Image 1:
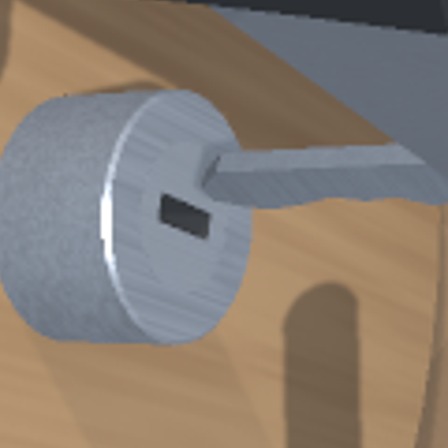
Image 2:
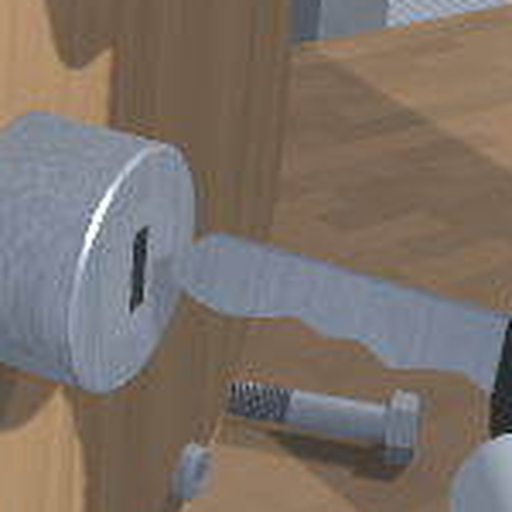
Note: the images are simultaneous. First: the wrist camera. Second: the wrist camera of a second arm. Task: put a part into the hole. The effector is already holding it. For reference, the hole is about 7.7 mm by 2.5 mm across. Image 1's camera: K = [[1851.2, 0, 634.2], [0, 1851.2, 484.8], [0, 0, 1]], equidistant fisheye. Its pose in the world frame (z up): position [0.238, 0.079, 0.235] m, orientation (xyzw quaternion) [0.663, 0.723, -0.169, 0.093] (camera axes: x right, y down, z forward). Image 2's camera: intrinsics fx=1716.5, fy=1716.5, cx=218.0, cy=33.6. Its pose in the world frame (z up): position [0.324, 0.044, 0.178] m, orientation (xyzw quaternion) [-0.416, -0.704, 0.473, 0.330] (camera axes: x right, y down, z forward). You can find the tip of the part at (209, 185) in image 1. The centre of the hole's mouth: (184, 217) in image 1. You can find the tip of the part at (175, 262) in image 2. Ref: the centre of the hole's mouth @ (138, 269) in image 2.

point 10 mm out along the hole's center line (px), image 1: (281, 216)
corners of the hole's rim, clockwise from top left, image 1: (161, 191), (211, 213), (207, 241), (157, 220)
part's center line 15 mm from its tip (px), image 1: (361, 178)
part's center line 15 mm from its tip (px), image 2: (336, 310)
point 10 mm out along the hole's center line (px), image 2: (243, 300)
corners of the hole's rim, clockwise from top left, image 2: (133, 234), (148, 223), (142, 302), (129, 314)
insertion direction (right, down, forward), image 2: [-0.90, -0.21, 0.39]
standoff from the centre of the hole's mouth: 2 mm
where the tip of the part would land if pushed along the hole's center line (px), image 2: (153, 256)
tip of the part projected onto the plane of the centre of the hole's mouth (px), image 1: (189, 185)
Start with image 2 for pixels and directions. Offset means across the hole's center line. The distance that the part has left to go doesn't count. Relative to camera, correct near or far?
Near
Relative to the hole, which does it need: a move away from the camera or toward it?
toward
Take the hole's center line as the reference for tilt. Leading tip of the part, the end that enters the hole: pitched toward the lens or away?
Toward the lens
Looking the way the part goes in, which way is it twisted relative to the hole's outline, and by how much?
Clockwise, 15°
